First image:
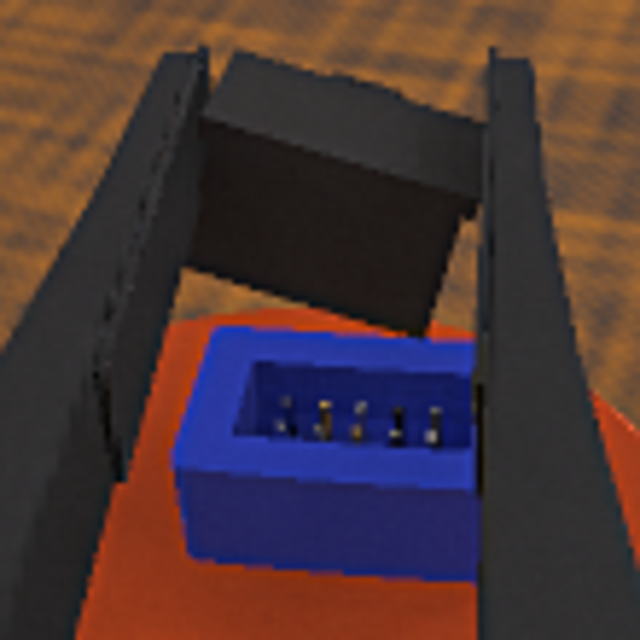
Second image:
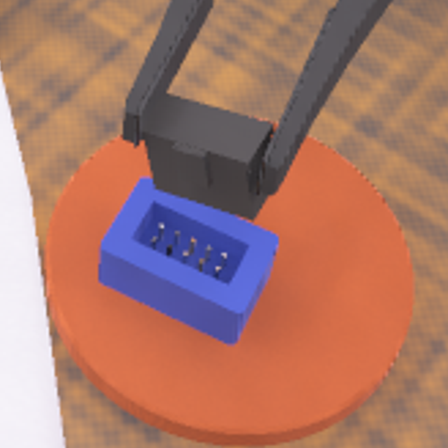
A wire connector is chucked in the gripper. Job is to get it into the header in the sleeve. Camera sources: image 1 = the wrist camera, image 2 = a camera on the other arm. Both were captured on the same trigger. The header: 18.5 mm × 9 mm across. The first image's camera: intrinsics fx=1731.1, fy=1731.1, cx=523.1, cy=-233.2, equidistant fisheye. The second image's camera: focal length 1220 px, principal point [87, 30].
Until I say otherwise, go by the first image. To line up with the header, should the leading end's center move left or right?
Right
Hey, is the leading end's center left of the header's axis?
Yes
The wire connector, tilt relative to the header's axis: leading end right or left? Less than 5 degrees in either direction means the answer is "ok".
Left
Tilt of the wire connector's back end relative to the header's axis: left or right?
Right
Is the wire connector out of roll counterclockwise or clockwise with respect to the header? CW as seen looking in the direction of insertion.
Clockwise
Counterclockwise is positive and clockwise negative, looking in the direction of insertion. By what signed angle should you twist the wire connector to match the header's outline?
+3°
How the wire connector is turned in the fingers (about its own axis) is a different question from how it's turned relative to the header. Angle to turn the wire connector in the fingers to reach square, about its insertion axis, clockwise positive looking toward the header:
-7°
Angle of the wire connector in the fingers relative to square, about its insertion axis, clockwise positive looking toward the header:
+7°
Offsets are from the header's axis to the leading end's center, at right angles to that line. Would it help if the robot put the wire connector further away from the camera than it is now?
Yes
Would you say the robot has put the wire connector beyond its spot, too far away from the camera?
No
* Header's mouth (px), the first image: [357, 405]
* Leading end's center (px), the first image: [315, 271]
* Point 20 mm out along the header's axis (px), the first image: [343, 204]
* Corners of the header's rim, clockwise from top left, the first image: [253, 360], [479, 374], [469, 451], [231, 434]
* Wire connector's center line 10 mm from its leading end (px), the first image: [342, 167]
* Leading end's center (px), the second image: [215, 187]
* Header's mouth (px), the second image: [190, 242]
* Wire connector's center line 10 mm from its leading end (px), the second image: [207, 144]
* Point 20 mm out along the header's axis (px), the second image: [202, 172]
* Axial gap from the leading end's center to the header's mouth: 15 mm
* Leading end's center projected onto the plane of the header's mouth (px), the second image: [205, 238]
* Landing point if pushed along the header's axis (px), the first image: [328, 419]
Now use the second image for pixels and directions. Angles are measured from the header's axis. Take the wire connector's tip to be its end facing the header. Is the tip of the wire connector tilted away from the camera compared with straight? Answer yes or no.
no
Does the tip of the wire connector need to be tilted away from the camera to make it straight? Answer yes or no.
yes
